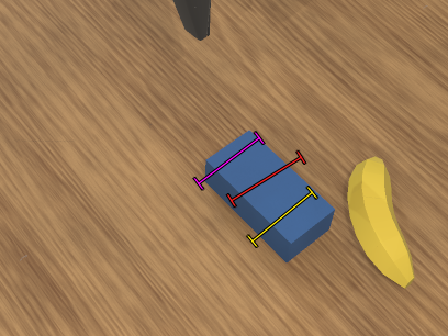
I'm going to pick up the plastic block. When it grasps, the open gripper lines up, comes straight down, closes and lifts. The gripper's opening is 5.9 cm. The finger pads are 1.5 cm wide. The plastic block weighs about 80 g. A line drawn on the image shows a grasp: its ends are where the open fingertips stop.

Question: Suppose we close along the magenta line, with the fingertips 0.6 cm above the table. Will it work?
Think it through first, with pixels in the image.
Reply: Open fingertips: [198, 183] and [259, 138]
Way in: clear.
The fingers overlap it by 2.1 cm from their tips.
Width at the pads: 3.9 cm
Once gripped, the pads press on it head-on.
Weight: about 80 g
Center of mass: [267, 194], 4.0 cm horizontally from the middle of where it's gripped
The pads can hold that.
Answer: Yes.
